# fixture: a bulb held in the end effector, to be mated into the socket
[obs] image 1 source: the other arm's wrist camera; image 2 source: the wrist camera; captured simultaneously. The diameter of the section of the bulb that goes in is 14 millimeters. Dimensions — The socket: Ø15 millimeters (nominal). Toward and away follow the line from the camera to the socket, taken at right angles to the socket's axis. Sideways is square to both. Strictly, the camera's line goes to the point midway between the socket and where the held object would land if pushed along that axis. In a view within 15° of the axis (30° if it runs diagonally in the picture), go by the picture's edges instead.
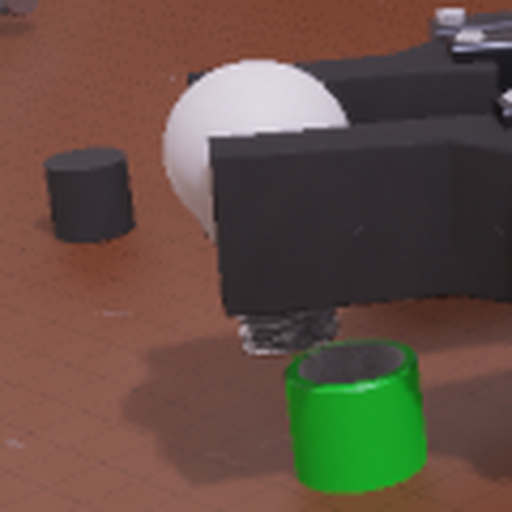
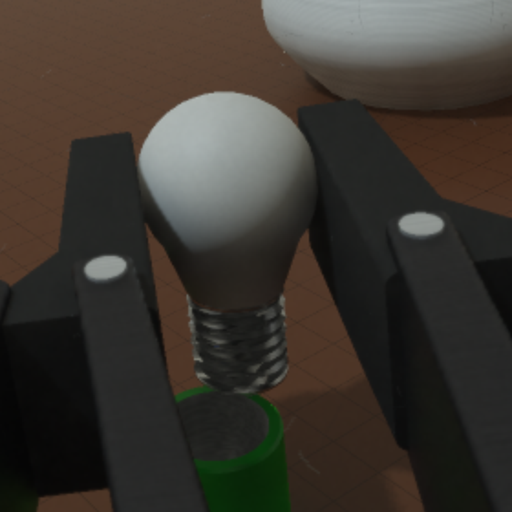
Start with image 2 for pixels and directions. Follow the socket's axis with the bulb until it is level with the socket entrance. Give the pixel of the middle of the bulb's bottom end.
(243, 388)
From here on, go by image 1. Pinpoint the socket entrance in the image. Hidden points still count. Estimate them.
(351, 363)
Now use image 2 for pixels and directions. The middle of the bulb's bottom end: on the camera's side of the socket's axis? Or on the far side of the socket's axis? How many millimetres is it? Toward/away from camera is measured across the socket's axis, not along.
7.8 mm to the far side
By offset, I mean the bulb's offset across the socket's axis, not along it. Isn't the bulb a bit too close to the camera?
No
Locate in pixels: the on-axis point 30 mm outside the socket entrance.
(193, 233)
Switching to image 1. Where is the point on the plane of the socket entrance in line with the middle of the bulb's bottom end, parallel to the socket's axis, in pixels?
(294, 359)
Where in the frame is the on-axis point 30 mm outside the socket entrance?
(330, 169)
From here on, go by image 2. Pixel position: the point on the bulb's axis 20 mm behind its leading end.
(230, 245)
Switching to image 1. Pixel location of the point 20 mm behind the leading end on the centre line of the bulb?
(269, 212)
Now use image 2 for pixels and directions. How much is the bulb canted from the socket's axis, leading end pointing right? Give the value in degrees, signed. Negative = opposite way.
-1
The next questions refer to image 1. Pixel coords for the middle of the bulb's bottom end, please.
(291, 340)
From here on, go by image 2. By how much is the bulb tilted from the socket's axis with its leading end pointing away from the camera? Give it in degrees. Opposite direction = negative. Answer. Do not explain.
-3
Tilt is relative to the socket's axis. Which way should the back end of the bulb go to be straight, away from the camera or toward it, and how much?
Toward the camera, 3 degrees.
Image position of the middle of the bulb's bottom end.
(241, 370)
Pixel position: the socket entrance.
(215, 424)
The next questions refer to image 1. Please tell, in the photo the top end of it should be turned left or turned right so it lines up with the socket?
right
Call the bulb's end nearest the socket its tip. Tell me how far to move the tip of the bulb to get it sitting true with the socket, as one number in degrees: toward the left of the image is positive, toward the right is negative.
3°
